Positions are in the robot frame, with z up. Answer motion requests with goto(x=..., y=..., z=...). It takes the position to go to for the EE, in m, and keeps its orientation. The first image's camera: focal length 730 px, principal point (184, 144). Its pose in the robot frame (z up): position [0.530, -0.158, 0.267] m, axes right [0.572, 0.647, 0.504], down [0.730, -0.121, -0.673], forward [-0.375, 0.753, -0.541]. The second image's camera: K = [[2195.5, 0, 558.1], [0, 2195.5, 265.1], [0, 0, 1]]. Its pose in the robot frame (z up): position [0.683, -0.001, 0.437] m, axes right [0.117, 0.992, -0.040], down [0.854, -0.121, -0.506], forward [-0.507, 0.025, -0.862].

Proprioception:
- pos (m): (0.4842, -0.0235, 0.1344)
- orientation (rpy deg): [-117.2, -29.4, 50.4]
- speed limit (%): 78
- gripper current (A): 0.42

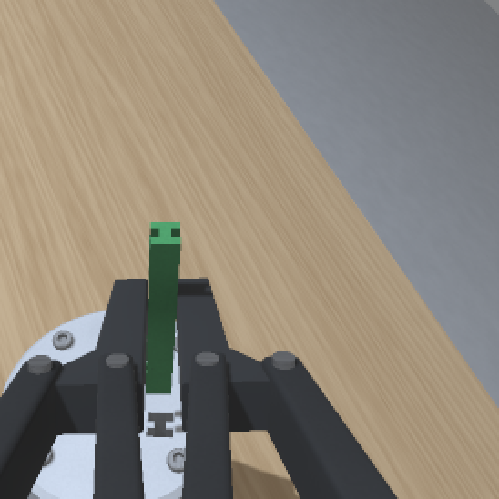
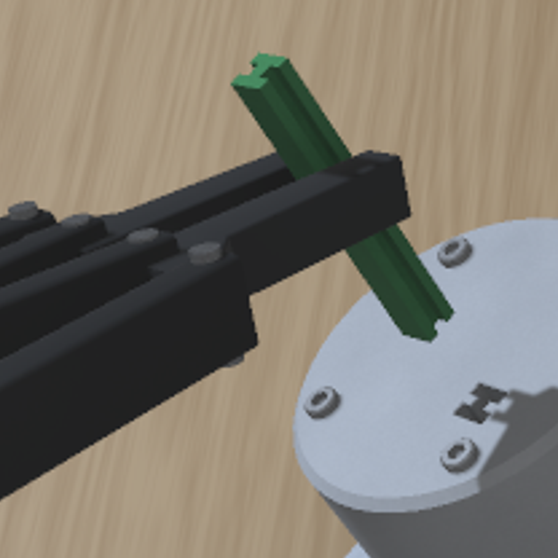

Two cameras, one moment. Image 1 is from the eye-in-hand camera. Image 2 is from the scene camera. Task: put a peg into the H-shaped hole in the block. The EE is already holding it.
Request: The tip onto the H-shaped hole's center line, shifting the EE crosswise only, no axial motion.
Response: goto(x=0.4851, y=-0.0237, z=0.1347)
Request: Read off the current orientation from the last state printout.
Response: [-117.2, -29.4, 50.4]
